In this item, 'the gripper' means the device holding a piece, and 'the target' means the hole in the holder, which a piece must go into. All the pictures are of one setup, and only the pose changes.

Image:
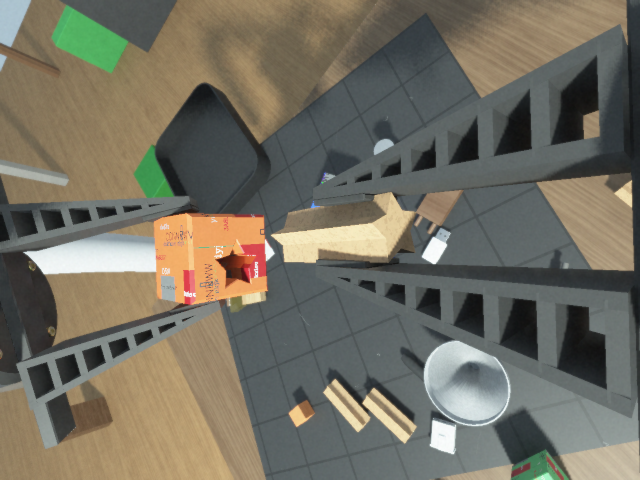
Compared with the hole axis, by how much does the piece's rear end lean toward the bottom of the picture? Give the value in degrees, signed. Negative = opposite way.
-0.8
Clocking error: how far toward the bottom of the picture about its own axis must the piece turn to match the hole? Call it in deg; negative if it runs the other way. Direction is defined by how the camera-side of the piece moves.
-9.0
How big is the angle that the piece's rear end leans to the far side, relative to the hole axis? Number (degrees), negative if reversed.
-9.0
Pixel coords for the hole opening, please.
[237, 265]
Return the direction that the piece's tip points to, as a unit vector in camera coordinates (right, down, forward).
[-0.62, 0.06, 0.78]

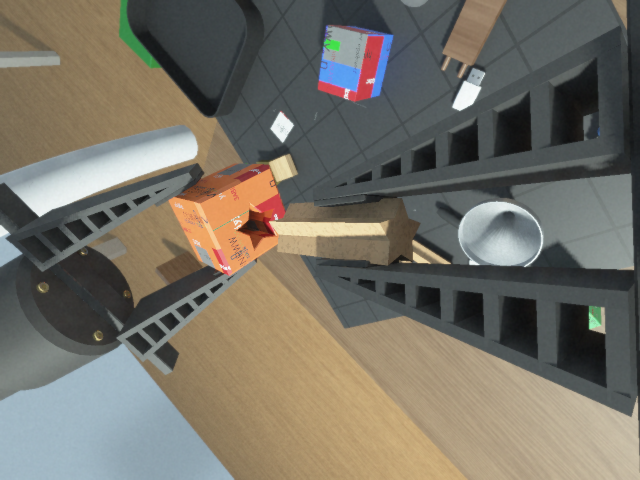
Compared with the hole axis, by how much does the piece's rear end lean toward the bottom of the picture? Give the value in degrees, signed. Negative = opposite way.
-7.0
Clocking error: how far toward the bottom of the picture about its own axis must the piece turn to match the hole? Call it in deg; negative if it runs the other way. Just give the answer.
+28.2
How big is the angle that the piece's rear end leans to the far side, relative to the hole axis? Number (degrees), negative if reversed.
-2.4
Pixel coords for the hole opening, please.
[259, 225]
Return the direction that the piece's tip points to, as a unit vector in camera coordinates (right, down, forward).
[-0.67, -0.04, 0.74]

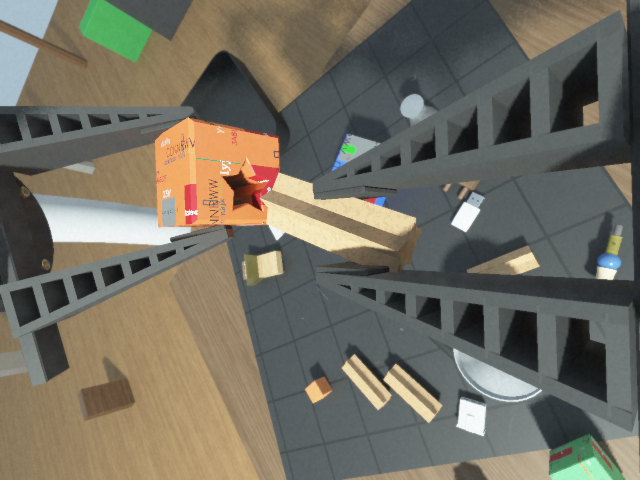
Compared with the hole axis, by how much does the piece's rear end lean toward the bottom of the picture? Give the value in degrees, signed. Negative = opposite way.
+23.6
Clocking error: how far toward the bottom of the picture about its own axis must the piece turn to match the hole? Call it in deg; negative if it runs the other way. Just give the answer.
-16.5
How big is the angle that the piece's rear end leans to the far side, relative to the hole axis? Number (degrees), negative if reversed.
+10.7
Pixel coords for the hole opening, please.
[247, 187]
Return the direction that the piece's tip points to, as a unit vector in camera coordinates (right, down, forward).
[-0.82, -0.33, 0.47]

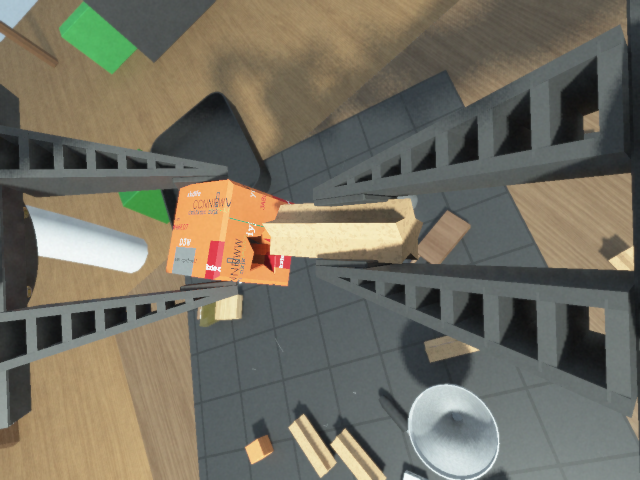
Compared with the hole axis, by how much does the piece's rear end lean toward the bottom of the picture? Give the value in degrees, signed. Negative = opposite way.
+0.1
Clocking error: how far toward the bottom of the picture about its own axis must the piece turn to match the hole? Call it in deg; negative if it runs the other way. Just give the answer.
-11.5
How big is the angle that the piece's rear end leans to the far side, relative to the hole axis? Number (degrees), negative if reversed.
-0.1
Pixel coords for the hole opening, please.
[266, 249]
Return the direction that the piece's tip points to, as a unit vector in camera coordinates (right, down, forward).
[-0.79, -0.02, 0.61]
